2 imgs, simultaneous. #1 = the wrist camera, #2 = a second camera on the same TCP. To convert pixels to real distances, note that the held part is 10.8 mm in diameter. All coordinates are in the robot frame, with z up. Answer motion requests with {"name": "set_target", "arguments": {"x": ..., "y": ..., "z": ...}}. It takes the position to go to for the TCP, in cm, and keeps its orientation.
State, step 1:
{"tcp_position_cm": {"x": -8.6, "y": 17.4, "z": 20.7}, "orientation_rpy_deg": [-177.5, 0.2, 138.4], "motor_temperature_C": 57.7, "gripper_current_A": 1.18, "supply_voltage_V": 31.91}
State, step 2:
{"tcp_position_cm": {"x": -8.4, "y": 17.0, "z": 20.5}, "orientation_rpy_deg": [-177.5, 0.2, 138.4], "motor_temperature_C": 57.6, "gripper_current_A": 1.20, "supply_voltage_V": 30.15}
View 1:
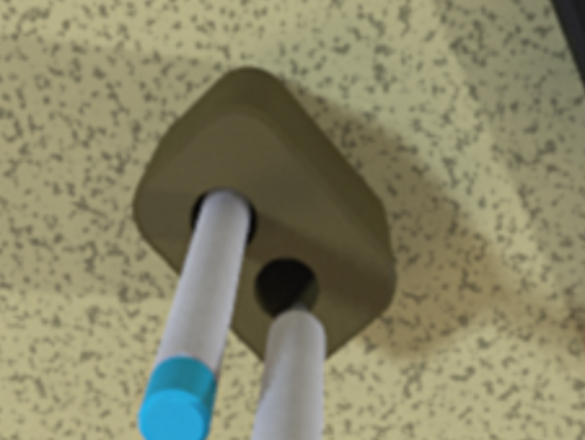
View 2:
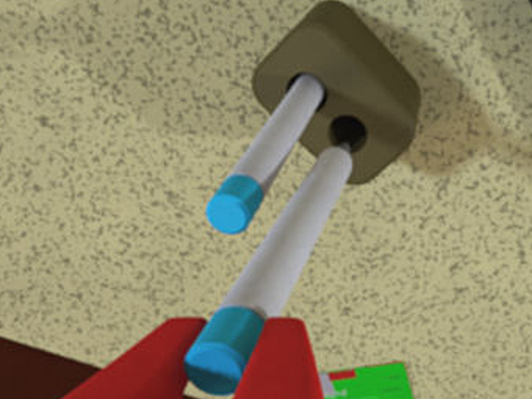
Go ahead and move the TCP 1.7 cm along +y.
{"name": "set_target", "arguments": {"x": -8.4, "y": 18.7, "z": 20.5}}

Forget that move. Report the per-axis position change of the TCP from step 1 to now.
{"x": 0.2, "y": -0.4, "z": -0.2}
